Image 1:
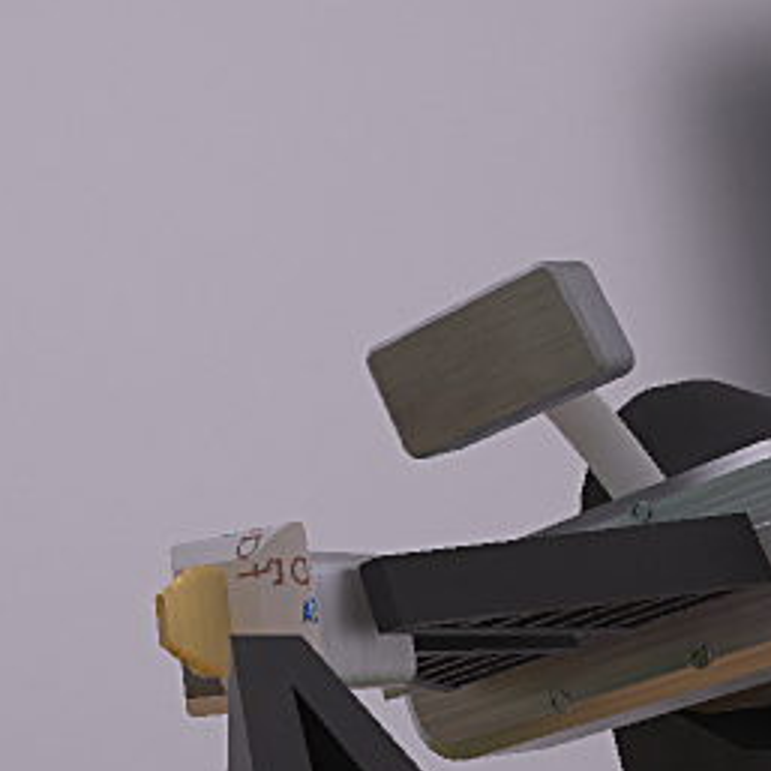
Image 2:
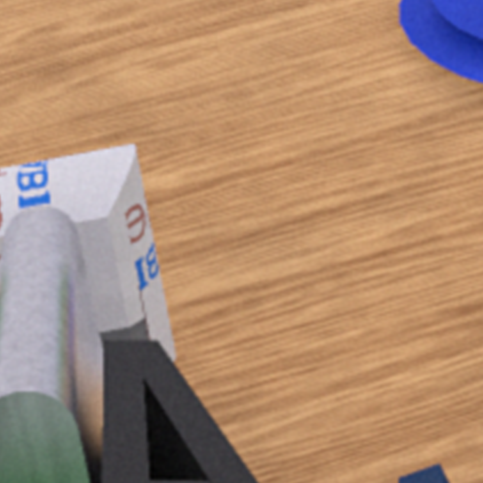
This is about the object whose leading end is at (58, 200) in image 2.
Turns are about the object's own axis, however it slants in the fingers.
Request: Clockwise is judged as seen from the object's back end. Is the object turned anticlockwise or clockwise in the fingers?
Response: anticlockwise
